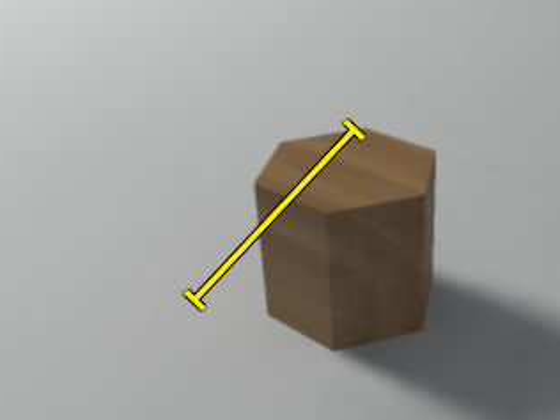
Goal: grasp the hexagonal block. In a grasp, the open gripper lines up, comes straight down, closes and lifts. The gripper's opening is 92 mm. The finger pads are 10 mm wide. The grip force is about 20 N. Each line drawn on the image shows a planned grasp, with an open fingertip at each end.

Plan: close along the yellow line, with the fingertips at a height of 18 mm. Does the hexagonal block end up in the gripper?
No
